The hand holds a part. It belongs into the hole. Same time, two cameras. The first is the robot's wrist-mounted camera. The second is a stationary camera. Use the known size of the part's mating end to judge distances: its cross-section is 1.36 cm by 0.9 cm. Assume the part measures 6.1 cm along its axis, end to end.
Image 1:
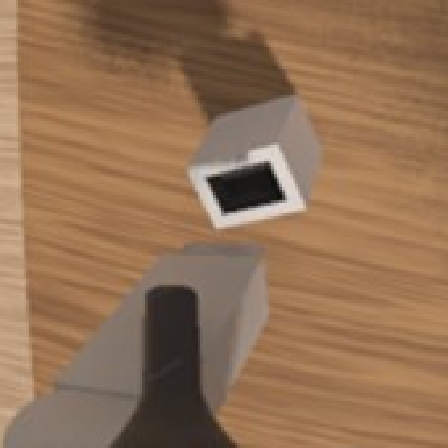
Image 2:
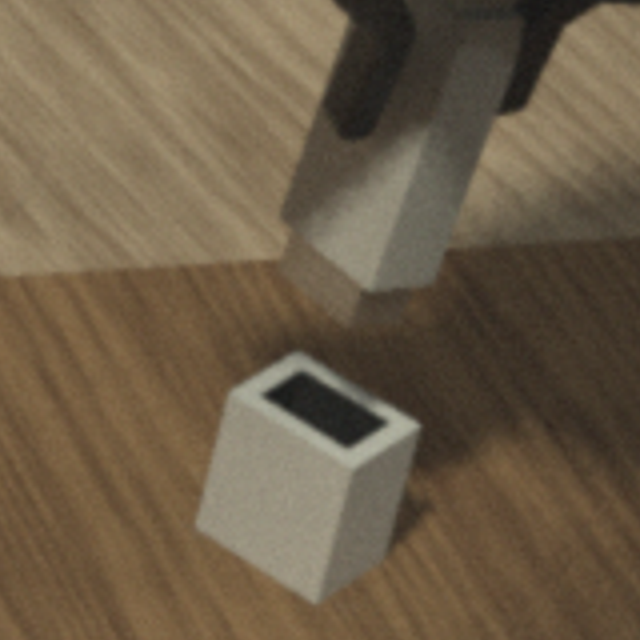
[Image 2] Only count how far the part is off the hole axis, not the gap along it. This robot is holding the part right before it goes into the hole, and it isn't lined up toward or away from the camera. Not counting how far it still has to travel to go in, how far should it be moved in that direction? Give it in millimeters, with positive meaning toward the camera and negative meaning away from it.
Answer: -3 mm
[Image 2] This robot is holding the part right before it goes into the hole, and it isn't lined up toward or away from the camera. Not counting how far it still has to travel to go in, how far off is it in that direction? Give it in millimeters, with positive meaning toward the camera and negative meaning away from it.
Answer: +3 mm
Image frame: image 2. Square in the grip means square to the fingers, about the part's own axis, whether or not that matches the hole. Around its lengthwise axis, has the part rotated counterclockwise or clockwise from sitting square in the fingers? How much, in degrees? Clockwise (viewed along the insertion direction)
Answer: 14 deg counterclockwise
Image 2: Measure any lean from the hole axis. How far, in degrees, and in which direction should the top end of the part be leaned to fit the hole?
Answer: 5° to the left
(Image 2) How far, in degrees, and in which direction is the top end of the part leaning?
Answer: 5° to the right
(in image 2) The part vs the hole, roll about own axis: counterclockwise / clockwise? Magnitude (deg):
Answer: 14 deg clockwise
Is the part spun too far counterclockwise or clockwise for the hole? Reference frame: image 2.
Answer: Clockwise
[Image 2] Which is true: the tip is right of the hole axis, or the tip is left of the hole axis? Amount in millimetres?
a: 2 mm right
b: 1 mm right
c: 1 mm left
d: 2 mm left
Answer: d
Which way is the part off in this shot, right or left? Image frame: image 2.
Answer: It's off to the left.
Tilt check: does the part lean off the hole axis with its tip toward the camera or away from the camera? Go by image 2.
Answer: Toward
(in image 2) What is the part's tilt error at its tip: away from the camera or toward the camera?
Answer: The tip is off by 8° toward the camera.
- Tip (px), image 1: (227, 265)
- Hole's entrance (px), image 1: (245, 188)
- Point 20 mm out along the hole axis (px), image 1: (217, 251)
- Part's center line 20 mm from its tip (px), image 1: (186, 327)
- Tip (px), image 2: (338, 297)
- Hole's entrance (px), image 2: (324, 409)
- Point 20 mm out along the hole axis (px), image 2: (359, 279)
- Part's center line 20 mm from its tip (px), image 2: (389, 156)
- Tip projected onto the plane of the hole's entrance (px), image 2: (305, 419)
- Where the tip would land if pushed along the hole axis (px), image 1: (252, 205)
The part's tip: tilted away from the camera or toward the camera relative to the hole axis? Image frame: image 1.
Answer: Away
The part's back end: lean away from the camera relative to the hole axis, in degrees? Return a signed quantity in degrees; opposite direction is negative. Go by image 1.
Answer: -7
